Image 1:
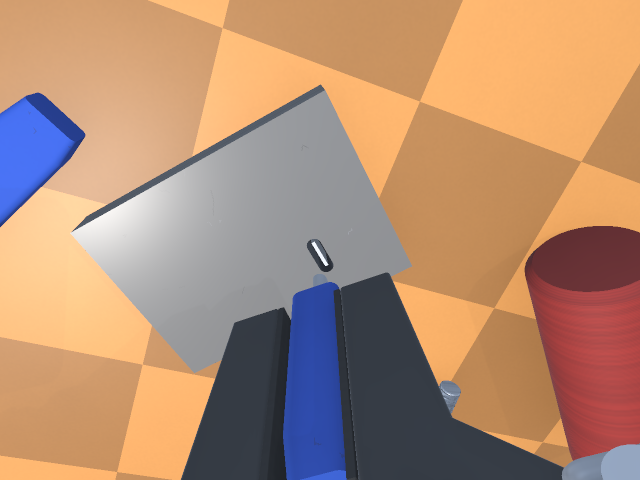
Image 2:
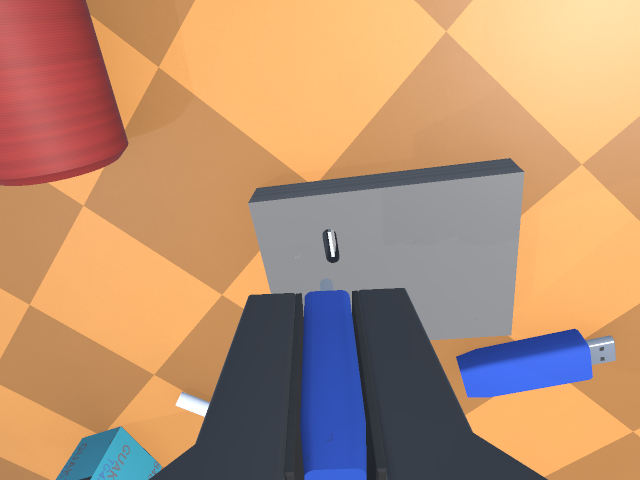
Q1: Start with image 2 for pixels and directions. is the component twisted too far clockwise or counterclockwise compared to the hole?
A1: clockwise
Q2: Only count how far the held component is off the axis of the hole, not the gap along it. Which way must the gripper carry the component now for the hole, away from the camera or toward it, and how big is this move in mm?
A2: Toward the camera, 2 mm.
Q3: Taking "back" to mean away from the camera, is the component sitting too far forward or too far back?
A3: too far back
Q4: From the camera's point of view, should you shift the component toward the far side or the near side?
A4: The near side
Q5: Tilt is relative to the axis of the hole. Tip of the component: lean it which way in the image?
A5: Right
